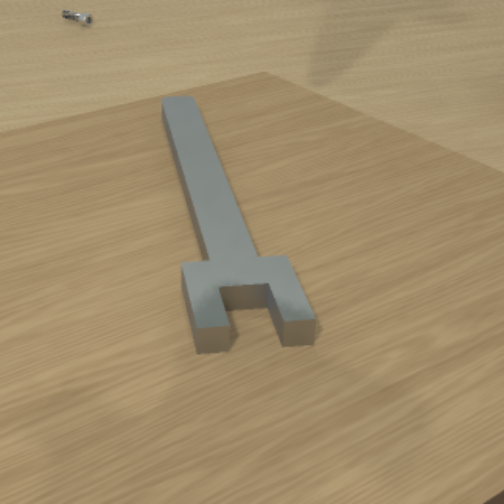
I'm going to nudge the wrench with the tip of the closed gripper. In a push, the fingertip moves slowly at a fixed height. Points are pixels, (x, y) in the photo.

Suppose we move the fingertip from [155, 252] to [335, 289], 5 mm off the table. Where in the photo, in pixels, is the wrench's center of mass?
[210, 202]

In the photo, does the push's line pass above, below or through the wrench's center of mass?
Below it

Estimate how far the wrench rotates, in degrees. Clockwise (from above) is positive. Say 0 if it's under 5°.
-24
